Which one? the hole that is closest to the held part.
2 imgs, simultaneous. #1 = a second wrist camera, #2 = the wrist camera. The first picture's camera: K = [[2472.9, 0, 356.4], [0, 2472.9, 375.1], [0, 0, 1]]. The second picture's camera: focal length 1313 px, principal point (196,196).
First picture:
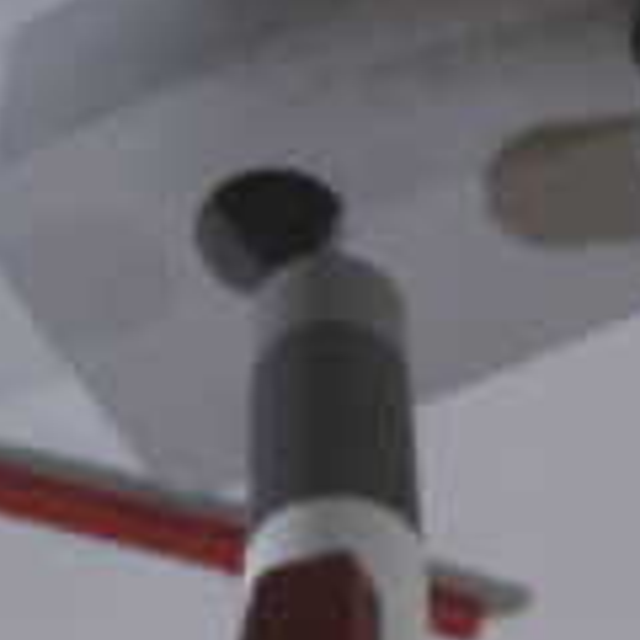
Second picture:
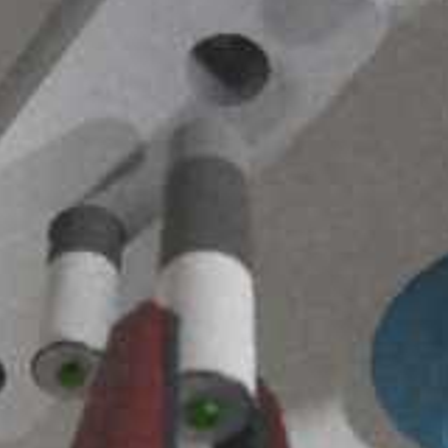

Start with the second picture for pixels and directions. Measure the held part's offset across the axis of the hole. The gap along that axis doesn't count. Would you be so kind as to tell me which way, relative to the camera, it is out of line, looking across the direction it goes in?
Away from the camera

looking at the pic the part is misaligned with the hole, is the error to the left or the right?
to the left

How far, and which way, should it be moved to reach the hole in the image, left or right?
2.6 mm right

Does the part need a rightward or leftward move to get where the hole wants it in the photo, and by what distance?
Rightward, 2.6 mm
